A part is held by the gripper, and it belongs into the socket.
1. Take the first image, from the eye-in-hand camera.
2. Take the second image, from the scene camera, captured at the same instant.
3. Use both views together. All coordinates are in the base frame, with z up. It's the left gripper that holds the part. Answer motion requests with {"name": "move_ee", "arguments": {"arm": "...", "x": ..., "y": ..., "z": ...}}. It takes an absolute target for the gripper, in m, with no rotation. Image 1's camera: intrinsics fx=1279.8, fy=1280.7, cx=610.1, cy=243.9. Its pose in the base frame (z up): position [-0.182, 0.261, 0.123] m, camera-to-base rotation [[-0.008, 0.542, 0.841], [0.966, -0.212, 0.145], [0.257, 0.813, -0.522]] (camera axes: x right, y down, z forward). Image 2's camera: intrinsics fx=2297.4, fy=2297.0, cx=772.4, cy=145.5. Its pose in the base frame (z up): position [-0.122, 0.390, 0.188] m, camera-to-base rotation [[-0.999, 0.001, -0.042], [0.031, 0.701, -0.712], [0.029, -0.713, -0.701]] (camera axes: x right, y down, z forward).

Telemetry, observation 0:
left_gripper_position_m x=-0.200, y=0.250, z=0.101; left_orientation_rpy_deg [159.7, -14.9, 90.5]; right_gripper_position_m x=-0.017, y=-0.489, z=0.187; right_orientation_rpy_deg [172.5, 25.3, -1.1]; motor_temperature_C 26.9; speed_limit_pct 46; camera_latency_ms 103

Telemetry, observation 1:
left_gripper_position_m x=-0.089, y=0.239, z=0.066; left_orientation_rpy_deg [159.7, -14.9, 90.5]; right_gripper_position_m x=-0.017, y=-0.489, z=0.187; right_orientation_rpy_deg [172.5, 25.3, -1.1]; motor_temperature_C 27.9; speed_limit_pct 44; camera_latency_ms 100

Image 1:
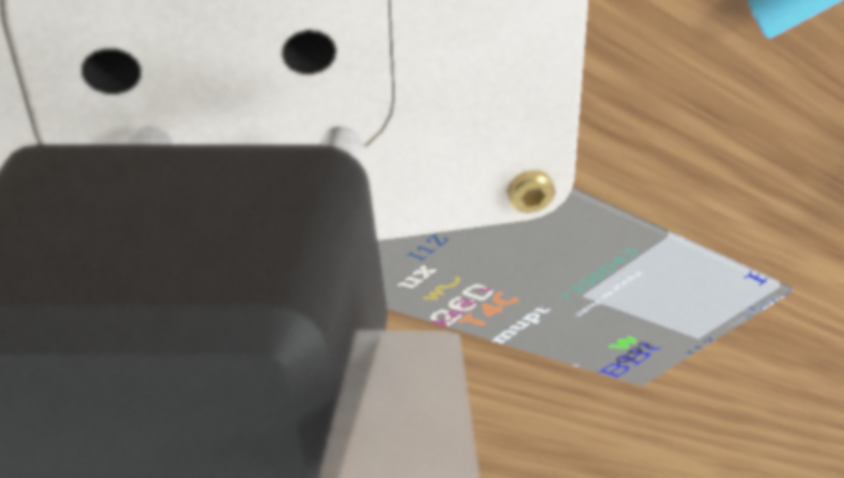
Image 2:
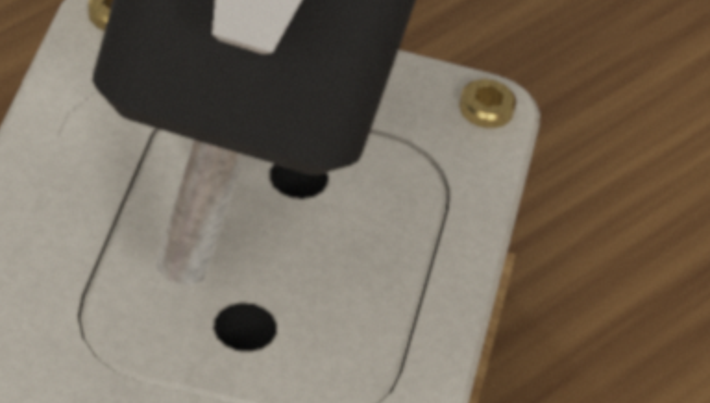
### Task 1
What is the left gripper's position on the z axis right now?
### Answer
0.066 m

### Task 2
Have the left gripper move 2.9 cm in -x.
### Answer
{"name": "move_ee", "arguments": {"arm": "left", "x": -0.118, "y": 0.239, "z": 0.066}}
